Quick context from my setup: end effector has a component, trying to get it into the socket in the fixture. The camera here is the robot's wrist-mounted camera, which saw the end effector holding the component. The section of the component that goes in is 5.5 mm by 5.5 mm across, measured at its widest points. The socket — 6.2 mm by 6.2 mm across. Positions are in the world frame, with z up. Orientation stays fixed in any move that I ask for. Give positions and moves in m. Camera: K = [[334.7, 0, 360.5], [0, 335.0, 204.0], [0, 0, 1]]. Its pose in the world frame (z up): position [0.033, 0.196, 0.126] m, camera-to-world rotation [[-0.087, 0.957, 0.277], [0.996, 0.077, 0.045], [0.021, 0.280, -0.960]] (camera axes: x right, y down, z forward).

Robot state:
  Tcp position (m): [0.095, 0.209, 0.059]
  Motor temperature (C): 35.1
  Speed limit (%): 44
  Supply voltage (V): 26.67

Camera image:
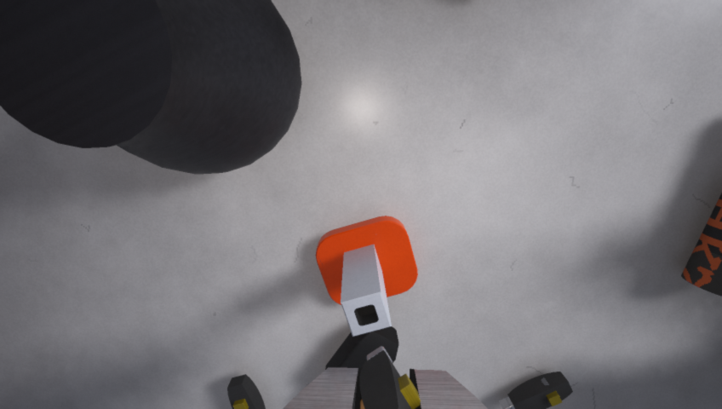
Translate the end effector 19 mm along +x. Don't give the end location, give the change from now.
[0.019, 0.000, 0.000]
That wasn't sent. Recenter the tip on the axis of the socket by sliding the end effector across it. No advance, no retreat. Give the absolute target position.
[0.088, 0.205, 0.059]
